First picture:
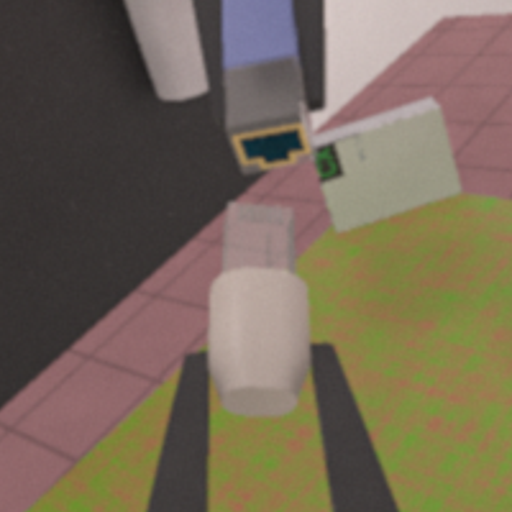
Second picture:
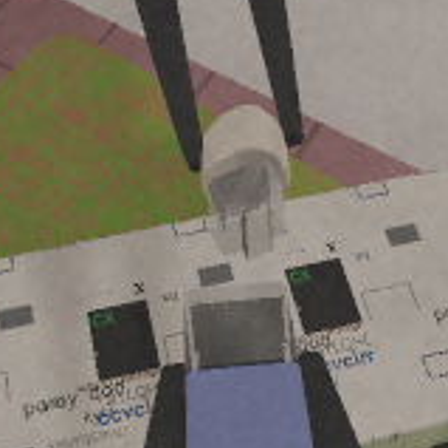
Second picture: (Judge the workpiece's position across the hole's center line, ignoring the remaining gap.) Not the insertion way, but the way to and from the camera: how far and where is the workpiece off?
3.2 mm too close to the camera

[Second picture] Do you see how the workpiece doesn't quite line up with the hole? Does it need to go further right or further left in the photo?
It needs to go further left.

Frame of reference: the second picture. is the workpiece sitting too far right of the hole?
yes

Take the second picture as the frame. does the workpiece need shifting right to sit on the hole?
no

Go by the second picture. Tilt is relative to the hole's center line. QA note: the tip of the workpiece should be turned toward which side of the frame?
Right
